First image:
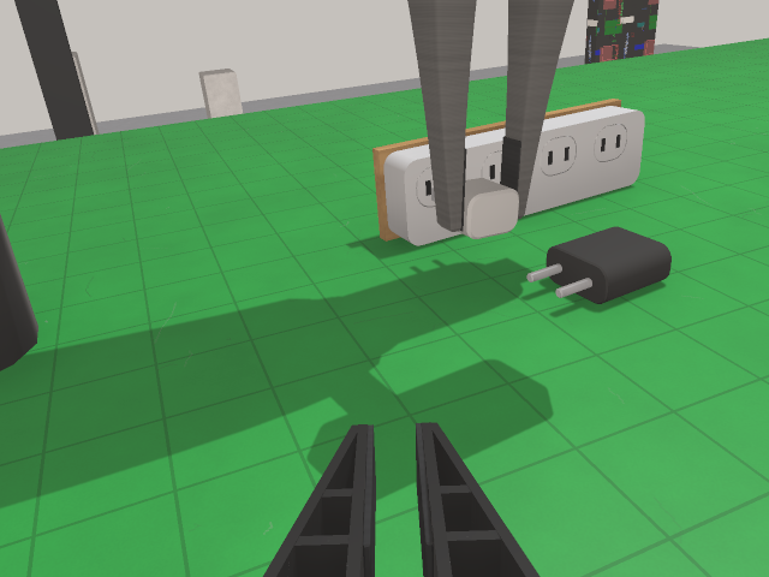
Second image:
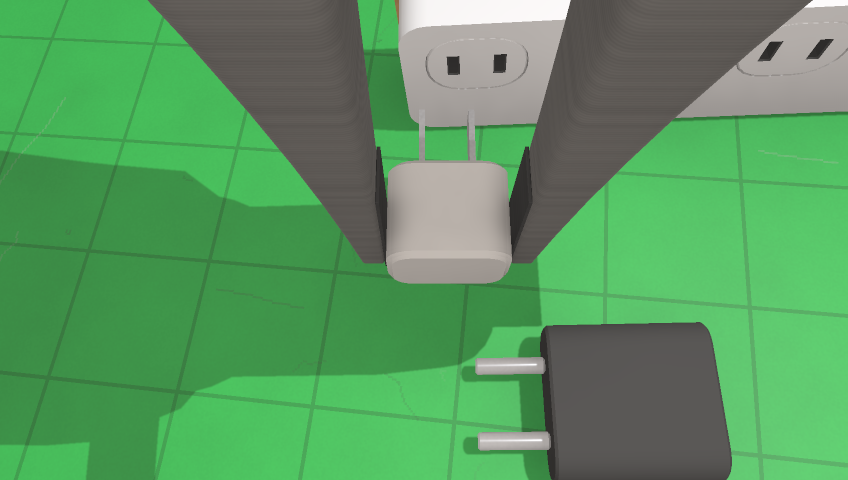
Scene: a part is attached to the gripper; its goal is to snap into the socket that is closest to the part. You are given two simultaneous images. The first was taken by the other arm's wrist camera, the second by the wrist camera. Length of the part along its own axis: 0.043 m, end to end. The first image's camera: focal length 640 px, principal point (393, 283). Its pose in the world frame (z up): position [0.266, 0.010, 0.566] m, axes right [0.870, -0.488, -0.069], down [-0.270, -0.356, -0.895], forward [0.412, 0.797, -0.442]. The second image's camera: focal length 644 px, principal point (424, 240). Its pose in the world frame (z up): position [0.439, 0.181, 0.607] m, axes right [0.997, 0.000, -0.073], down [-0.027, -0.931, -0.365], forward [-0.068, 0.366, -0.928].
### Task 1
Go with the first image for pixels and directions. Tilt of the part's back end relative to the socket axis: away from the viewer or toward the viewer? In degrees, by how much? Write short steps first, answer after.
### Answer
If it were straight, the part would be seen about 37° from end-on
It's seen about 37° from end-on
Its back end leans 37 - 37 = 0°
=> 0°
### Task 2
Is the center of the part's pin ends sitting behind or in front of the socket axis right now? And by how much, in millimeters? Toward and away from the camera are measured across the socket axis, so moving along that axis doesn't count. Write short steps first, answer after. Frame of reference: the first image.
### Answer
The first image: tip at (442, 191), socket at (438, 185)
The second image: tip at (446, 115), socket at (476, 64)
Let g be the gap along the axis, d the offset away from the first image's camera, and s the offset downward in the first image
s ≈ 2.1 mm
In the first image it looks 3.3 mm out along the axis: 0.59 g + 0.81 d = 3.3
In the second image it looks -8.4 mm across the axis (right is positive): 0.84 d - 0.54 s = -8.4
Solving: g = 17.5 mm, d = -8.6 mm
=> In front, 8.6 mm
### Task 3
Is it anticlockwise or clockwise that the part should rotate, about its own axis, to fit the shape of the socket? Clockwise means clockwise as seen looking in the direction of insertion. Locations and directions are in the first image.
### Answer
Anticlockwise
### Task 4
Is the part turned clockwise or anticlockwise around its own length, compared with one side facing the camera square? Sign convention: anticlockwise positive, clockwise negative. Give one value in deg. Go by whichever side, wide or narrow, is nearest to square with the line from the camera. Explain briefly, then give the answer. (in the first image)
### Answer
Across its tip, its midline runs from (442, 197) to (443, 185)
Square to the camera, that would run from (440, 197) to (445, 186)
So it's rolled about 27° anticlockwise
=> 27
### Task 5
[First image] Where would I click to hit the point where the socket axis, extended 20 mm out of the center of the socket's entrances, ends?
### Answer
(459, 194)
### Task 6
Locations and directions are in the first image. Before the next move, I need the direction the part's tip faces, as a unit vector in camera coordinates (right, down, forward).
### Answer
[-0.49, -0.36, 0.80]
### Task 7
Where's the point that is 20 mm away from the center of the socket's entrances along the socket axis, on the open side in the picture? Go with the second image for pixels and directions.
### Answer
(478, 127)
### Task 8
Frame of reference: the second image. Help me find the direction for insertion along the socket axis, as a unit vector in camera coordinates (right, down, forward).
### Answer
[0.00, -0.93, 0.37]
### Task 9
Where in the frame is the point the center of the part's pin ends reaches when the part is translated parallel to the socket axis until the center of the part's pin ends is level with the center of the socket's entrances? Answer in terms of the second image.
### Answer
(445, 60)
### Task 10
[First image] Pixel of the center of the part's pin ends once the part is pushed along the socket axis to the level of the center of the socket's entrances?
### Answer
(424, 183)
